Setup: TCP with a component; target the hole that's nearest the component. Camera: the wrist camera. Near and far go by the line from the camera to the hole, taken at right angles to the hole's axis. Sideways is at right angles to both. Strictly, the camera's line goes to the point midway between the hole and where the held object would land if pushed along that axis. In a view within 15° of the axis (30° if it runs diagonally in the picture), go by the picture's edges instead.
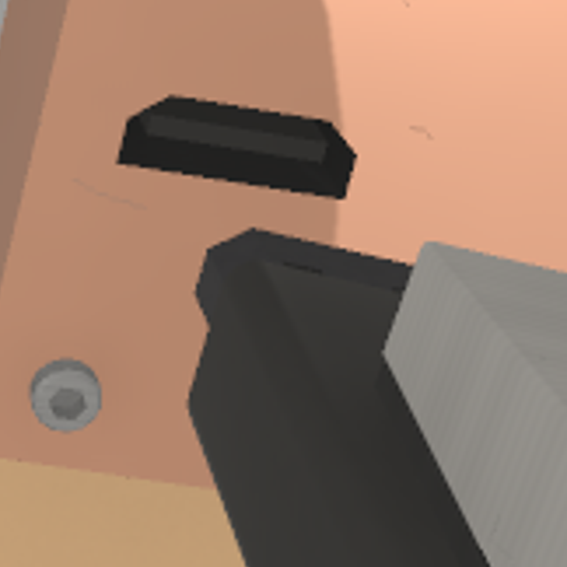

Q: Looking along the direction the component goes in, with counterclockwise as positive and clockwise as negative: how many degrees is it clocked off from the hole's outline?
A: -3°

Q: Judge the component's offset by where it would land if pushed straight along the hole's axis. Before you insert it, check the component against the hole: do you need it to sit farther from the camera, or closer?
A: Closer

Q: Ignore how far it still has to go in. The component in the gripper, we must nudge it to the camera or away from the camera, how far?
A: To the camera, 3.8 mm.

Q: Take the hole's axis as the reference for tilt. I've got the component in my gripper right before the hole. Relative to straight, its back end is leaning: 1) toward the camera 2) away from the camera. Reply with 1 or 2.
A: 1
